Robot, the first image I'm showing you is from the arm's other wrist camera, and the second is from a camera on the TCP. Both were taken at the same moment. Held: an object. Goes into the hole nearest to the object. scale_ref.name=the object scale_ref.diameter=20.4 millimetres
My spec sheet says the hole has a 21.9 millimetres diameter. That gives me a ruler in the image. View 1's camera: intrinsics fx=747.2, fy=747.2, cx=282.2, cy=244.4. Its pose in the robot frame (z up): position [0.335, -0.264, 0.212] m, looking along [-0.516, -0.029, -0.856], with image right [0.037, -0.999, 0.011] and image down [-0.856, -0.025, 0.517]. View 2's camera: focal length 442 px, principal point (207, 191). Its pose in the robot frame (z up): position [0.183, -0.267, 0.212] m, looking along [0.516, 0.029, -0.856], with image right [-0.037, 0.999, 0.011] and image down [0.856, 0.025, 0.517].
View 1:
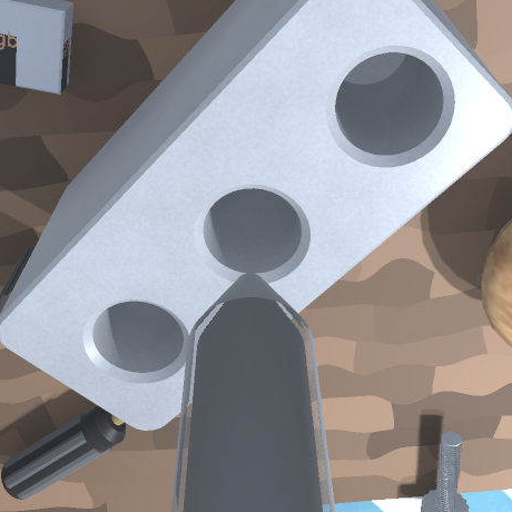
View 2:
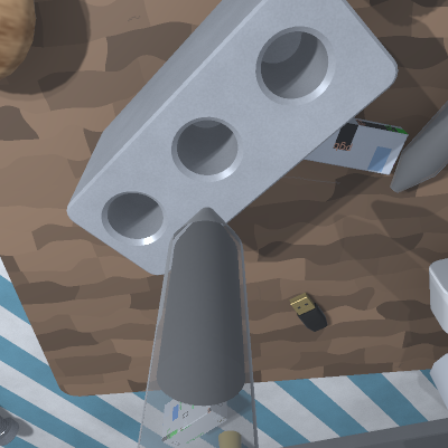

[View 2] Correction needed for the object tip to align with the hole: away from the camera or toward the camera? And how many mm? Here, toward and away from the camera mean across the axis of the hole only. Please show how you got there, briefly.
View 2: tip at (207, 214), hole at (207, 151)
View 1: tip at (250, 284), hole at (252, 236)
Let g be the gap along the axis, d the offset away from view 2's camera, and s the offset to the right in view 2
s ≈ -0.6 mm
In view 2 it looks 19.3 mm out along the axis: 0.44 g + 0.9 d = 19.3
In view 1 it looks 8.7 mm out along the axis: 0.51 g - 0.86 d + 0.07 s = 8.7
Solving: g = 29.2 mm, d = 7.2 mm
Answer: toward, 7.2 mm
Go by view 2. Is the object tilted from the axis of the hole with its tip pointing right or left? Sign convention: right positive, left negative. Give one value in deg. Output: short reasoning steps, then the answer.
Tip at (207, 214)
50 mm back along its center line: (202, 346)
If it were straight, that would be at (209, 347)
The difference has a component of 7.9 px left
At about 4.76 px/mm, that's 7.9 / 4.76 = 1.7 mm
Its back end leans asin(1.7 / 50) = 2° that way, so its tip points right
Answer: +2
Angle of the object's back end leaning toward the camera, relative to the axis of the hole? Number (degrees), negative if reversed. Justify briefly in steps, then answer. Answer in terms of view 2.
Tip at (207, 214)
50 mm back along its center line: (202, 346)
If it were straight, that would be at (209, 347)
The difference has a component of 1.0 px toward the camera
At about 3.2 px/mm, that's 1.0 / 3.2 = 0.3 mm
Its back end leans asin(0.3 / 50) = 0° that way
Answer: 0
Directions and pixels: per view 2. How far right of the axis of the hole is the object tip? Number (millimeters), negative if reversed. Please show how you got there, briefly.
Tip at (207, 214), hole at (207, 151)
Gap along the axis ≈ 29.3 mm
Pushed straight in, it lands at (206, 168)
Its miss has a component of 1.7 px left
Scale that way ≈ 2.78 px/mm
Offset = 1.7 / 2.78 = 0.6 mm
Answer: -0.6
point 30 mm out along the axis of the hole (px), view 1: (248, 318)
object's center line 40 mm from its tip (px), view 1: (252, 450)
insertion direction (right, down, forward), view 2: [-0.01, -0.52, 0.86]
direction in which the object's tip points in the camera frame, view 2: [0.02, -0.51, 0.86]
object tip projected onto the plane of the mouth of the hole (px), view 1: (253, 207)
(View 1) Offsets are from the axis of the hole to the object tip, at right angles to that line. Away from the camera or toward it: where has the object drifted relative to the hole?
Toward it
